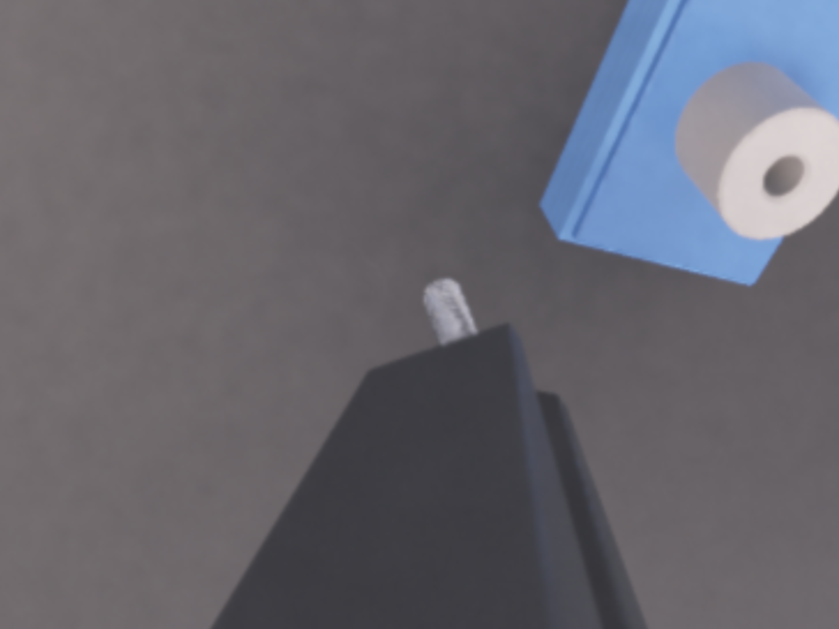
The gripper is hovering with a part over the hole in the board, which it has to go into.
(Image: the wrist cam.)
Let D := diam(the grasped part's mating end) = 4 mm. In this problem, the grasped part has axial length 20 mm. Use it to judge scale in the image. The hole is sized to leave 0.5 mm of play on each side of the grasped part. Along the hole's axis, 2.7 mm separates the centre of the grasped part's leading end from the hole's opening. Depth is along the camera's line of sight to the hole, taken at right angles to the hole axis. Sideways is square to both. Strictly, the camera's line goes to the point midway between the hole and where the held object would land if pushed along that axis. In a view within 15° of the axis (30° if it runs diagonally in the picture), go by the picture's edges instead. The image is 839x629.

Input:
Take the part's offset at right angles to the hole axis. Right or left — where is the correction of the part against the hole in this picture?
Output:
Right
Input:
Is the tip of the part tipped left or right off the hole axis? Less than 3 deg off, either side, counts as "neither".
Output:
neither
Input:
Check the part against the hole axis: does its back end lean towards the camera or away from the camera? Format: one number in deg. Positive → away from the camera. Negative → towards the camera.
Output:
0
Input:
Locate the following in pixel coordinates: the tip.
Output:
(442, 294)
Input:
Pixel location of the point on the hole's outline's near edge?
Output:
(778, 162)
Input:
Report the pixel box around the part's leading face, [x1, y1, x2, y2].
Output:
[423, 277, 460, 310]
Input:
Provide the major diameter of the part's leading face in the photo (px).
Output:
38
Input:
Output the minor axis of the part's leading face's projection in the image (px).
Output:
31
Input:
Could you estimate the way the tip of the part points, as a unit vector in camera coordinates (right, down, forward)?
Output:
[-0.27, -0.68, 0.68]
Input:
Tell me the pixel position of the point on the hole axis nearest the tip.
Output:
(797, 190)
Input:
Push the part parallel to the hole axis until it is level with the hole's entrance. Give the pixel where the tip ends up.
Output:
(437, 279)
